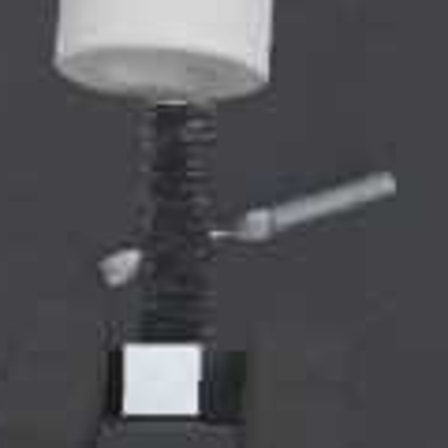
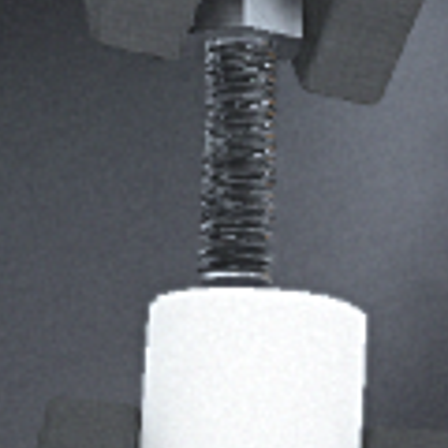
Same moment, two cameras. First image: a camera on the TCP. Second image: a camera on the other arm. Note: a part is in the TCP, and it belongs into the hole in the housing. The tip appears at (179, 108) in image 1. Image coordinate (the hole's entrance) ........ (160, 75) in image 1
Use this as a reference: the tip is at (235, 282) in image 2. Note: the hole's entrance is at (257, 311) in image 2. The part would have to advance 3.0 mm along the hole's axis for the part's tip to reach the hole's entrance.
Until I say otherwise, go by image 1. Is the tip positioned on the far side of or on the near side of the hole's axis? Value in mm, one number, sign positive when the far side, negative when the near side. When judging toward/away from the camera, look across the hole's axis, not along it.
1.4

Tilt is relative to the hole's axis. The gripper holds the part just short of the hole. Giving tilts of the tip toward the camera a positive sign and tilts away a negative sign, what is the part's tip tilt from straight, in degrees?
-3°

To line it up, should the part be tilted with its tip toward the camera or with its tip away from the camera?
Tilt it 3° with its tip toward the camera.

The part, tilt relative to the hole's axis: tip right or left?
Left
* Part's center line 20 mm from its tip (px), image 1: (175, 300)
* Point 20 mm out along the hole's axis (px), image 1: (146, 268)
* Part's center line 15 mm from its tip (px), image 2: (239, 140)
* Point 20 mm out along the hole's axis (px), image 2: (268, 124)
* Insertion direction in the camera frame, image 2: [-0.07, 0.95, -0.30]
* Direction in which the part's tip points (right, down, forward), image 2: [-0.03, 0.97, -0.25]
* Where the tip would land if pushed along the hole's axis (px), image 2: (233, 310)
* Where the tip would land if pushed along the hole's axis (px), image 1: (181, 80)
